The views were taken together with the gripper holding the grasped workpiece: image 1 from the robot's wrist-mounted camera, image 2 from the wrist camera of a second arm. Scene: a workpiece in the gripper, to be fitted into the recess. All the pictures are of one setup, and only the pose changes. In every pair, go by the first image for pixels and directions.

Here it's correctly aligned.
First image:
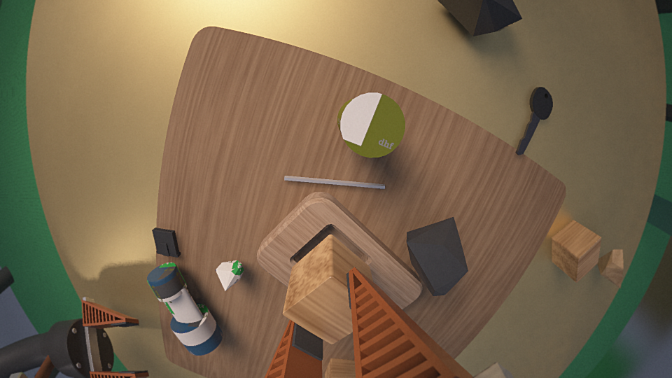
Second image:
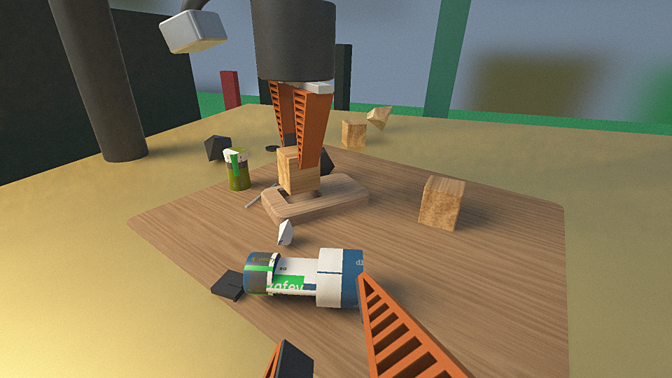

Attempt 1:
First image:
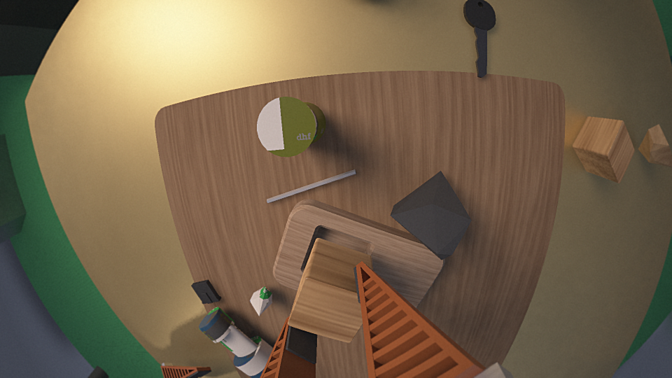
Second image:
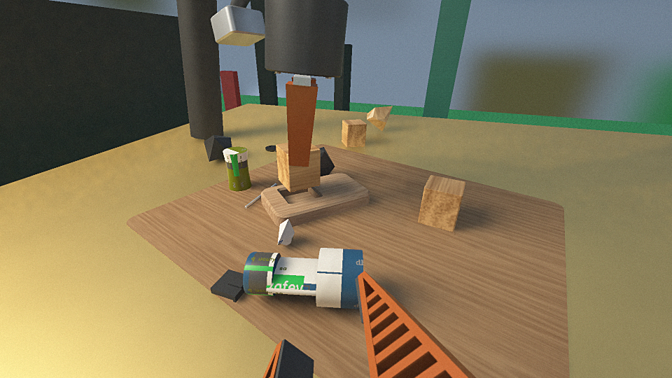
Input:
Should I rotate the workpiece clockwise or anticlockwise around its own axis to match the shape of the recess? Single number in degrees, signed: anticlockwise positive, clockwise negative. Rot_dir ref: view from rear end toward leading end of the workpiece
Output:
0

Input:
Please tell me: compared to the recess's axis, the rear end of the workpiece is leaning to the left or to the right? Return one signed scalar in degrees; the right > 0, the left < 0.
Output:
0

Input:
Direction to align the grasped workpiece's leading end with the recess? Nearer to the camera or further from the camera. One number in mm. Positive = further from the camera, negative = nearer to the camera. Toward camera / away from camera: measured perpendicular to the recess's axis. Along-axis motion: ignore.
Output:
0

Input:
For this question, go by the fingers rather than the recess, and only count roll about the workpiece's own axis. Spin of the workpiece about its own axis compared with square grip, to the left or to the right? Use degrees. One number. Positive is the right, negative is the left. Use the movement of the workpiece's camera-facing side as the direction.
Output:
-25
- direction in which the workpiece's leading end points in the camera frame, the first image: [0.06, -0.28, 0.96]
